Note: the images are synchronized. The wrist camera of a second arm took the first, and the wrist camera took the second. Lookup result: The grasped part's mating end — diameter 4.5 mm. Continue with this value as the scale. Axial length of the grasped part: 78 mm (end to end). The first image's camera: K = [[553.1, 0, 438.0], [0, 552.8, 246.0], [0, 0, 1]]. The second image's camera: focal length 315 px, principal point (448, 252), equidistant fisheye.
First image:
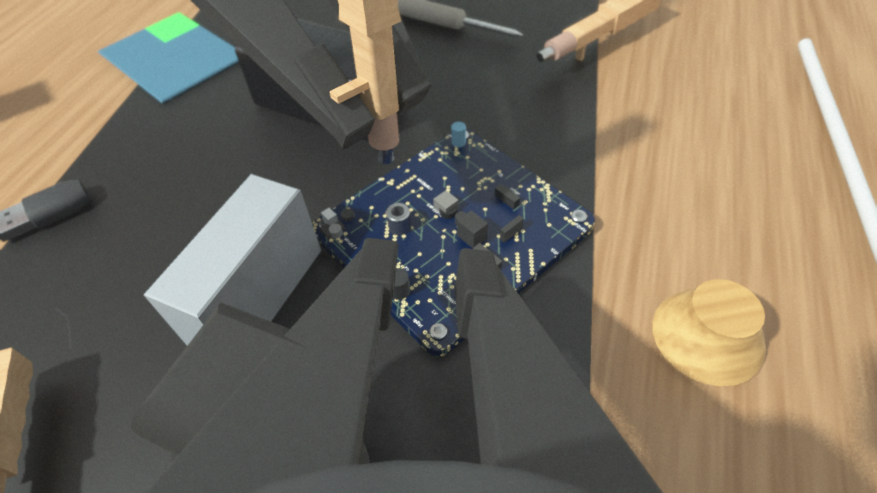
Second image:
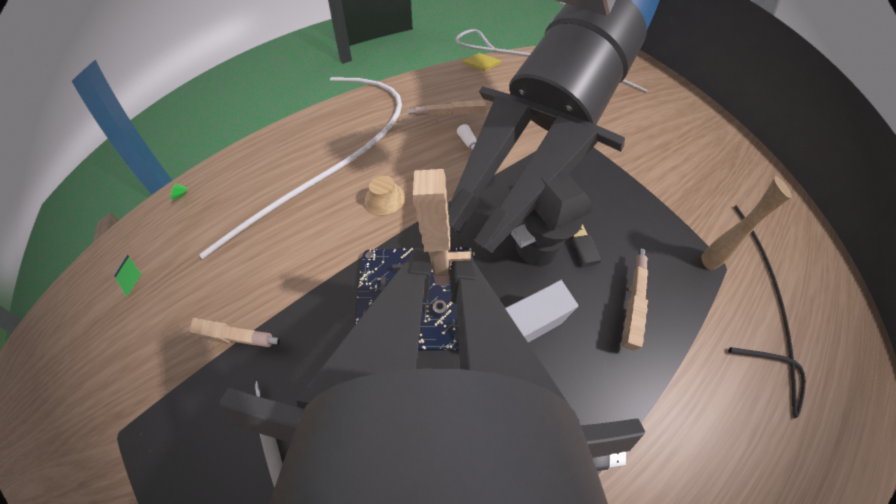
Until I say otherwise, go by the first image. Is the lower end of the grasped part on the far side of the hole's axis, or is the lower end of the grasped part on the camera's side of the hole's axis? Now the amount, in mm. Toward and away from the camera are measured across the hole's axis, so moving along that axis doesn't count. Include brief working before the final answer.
The first image: leading end at (386, 159), hole at (397, 211)
The second image: leading end at (443, 283), hole at (439, 306)
Let g be the gap along the axis, d the offset away from the first image's camera, and s the offset to the right in the first image
s ≈ -1.2 mm
In the first image it looks 15.8 mm out along the axis: 0.66 g + 0.75 d = 15.8
In the second image it looks 11.7 mm out along the axis: 0.37 g - 0.76 d + 0.54 s = 11.7
Solving: g = 27.3 mm, d = -3.0 mm
Final answer: Camera's side, 3.0 mm
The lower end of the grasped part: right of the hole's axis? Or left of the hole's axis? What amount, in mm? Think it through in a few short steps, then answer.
Leading end at (386, 159), hole at (397, 211)
Gap along the axis ≈ 27.3 mm
Pushed straight in, it lands at (395, 218)
Its miss has a component of 3.6 px left
Scale that way ≈ 2.92 px/mm
Offset = 3.6 / 2.92 = 1.2 mm
Final answer: Left, 1.2 mm
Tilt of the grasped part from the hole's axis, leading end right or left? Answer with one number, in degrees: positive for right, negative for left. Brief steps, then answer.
Leading end at (386, 159)
30 mm back along its center line: (375, 71)
If it were straight, that would be at (373, 75)
The difference has a component of 3.4 px right
At about 3.84 px/mm, that's 3.4 / 3.84 = 0.9 mm
Its tail end leans asin(0.9 / 30) = 2° that way, so its leading end points left
Final answer: -2
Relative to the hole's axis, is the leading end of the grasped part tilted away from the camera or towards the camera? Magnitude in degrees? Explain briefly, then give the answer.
Leading end at (386, 159)
30 mm back along its center line: (375, 71)
If it were straight, that would be at (373, 75)
The difference has a component of 3.5 px away from the camera
At about 2.29 px/mm, that's 3.5 / 2.29 = 1.5 mm
Its tail end leans asin(1.5 / 30) = 3° that way, so its leading end points towards the camera
Final answer: Towards, 3 degrees
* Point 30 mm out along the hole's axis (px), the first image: (388, 145)
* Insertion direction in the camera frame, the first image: [0.04, 0.61, 0.79]
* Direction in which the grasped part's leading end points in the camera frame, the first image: [0.02, 0.65, 0.76]
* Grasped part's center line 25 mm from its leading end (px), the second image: (440, 261)
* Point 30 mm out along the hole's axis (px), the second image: (438, 284)
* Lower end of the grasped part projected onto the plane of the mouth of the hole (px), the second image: (444, 303)
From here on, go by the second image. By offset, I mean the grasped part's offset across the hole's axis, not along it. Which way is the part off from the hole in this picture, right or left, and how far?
Right, 2.7 mm
